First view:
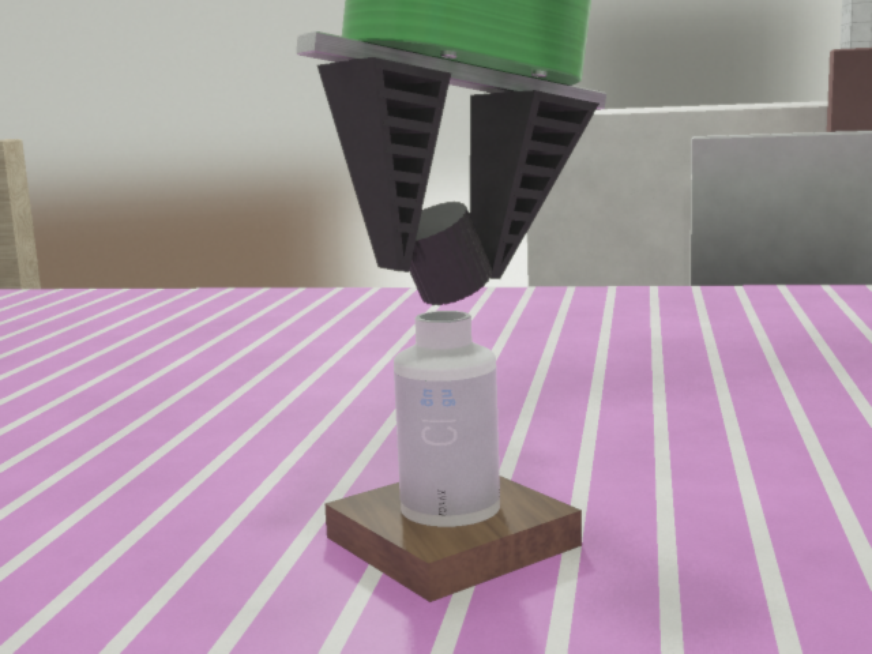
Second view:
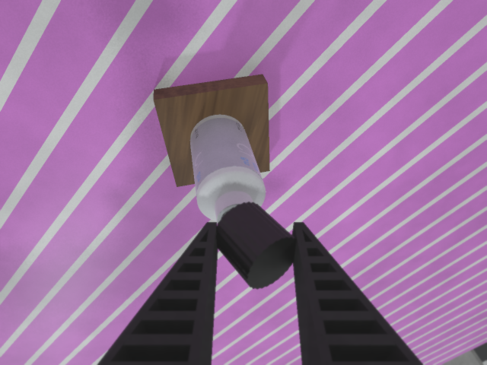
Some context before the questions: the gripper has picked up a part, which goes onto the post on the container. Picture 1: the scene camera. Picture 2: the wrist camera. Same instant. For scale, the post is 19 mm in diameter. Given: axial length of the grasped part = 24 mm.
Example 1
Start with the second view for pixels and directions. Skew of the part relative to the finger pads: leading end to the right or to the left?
left
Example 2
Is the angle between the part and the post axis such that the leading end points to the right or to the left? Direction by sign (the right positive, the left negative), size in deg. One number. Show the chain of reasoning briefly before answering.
Leading end at (238, 226)
20 mm back along its center line: (267, 256)
If it were straight, that would be at (247, 264)
The difference has a component of 21.5 px to the right
At about 2.59 px/mm, that's 21.5 / 2.59 = 8.3 mm
Its tail end leans asin(8.3 / 20) = 25° that way, so its leading end points to the left
Answer: -25
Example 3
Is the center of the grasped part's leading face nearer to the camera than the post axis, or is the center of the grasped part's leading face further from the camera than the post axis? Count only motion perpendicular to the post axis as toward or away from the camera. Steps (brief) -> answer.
The second view: leading end at (238, 226), post at (236, 218)
The first view: leading end at (456, 284), post at (442, 315)
Let g be the gap along the axis, d the offset away from the second view's camera, and s the offset to the right in the second view
s ≈ -0.1 mm
In the second view it looks 3.3 mm out along the axis: 0.74 g + 0.68 d = 3.3
In the first view it looks 10.2 mm out along the axis: 0.98 g + 0.16 d - 0.13 s = 10.2
Solving: g = 11.7 mm, d = -7.9 mm
Answer: nearer
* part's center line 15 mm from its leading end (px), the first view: (440, 245)
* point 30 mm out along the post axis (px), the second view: (249, 272)
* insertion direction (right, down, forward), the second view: [-0.19, -0.64, 0.75]
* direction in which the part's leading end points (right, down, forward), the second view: [-0.58, -0.50, 0.65]
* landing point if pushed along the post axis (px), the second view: (234, 207)
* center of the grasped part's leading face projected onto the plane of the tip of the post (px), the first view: (458, 319)
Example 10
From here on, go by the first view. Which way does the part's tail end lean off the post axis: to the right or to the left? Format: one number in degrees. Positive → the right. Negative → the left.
-19
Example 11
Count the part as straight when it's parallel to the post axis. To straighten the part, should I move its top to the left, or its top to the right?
Top to the right
